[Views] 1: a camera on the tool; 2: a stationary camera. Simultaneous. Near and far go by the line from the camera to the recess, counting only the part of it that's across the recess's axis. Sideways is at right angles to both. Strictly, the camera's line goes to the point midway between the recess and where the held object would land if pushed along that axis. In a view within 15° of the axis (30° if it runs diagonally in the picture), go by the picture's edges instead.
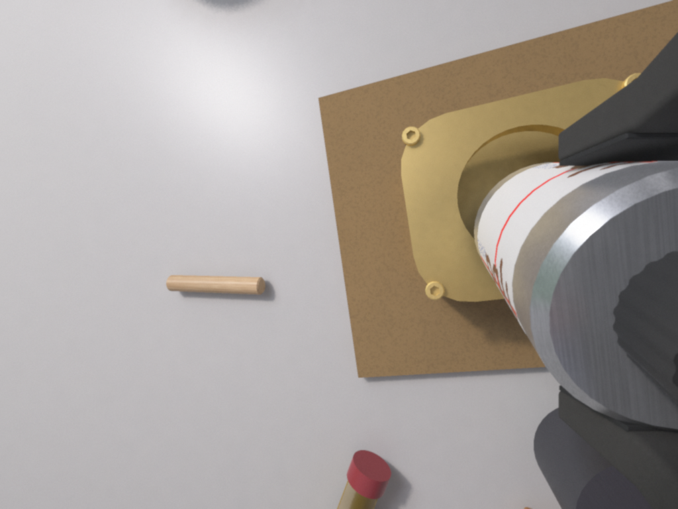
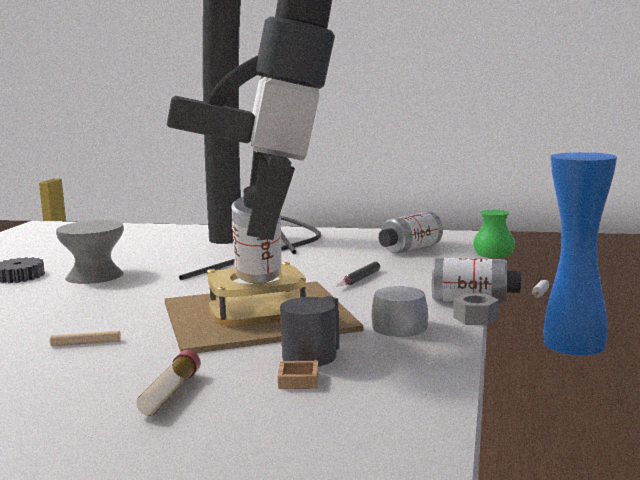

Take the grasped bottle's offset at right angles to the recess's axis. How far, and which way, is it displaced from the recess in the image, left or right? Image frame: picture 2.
2 mm right

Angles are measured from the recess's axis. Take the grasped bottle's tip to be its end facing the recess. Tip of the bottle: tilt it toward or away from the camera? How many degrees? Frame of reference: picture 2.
Toward, 15°

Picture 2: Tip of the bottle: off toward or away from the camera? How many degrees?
Away, 15°

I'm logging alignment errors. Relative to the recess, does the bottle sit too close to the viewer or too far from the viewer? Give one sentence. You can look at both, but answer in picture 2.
It sits too close to the viewer.

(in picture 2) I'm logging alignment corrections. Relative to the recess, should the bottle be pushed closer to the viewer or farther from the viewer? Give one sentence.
It should be pushed farther from the viewer.
